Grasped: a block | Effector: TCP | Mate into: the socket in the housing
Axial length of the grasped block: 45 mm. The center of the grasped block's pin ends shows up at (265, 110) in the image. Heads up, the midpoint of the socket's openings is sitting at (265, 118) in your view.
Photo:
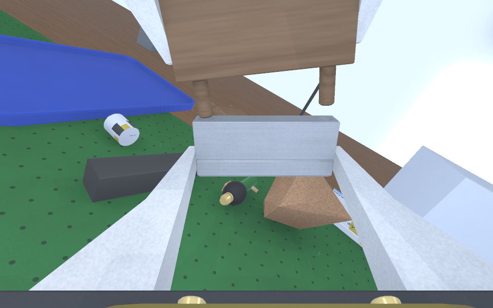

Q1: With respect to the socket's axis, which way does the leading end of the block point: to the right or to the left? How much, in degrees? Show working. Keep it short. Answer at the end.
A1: Leading end at (265, 110)
30 mm back along its center line: (259, 22)
If it were straight, that would be at (268, 21)
The difference has a component of 9.2 px to the left
At about 3.02 px/mm, that's 9.2 / 3.02 = 3.0 mm
Its back end leans asin(3.0 / 30) = 6° that way, so its leading end points to the right
So: Right, 6 degrees
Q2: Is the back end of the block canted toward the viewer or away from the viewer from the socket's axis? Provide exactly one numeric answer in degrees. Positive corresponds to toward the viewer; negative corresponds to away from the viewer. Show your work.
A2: If it were straight, the block would be seen about 76° from end-on
It's seen about 75° from end-on
Its back end leans 76 - 75 = 1° toward the viewer, so its leading end points away from the viewer
So: 1
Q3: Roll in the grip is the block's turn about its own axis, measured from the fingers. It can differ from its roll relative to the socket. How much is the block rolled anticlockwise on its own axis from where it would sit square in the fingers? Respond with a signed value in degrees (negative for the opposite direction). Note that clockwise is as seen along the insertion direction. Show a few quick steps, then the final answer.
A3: Across its leading end, its midline runs from (199, 117) to (333, 103)
Square in the fingers, that would run from (199, 117) to (333, 103)
So it's rolled about 0°
So: 0
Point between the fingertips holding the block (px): (261, 51)
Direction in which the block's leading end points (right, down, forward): [0.10, 0.90, 0.42]
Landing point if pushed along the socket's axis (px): (265, 118)
